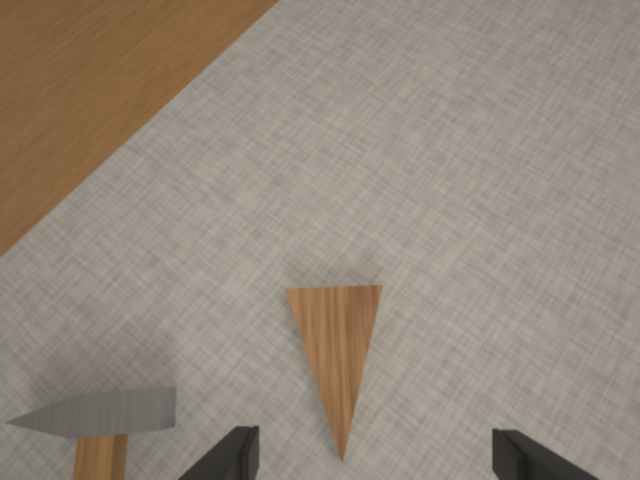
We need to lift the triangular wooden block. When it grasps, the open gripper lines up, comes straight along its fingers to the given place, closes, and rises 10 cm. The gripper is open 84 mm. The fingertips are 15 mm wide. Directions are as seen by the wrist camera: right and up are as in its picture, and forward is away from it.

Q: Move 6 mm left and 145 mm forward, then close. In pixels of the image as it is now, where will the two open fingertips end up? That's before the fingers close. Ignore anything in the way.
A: (281, 343) and (396, 343)

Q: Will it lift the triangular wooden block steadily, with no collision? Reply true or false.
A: false

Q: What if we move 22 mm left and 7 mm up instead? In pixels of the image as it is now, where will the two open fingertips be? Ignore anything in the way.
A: (200, 427) and (431, 430)

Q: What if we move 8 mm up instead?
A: (259, 425) and (491, 427)
